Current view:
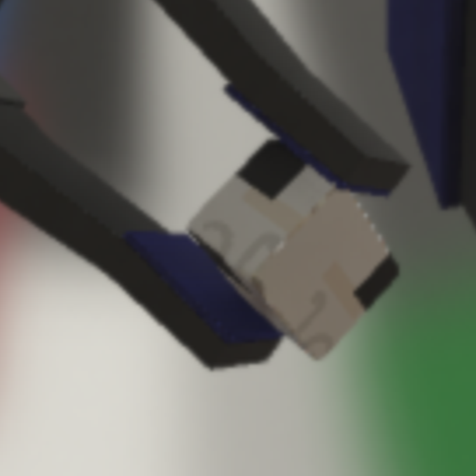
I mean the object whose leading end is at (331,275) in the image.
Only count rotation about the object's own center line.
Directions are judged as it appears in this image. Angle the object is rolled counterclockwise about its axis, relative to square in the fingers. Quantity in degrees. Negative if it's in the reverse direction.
-23
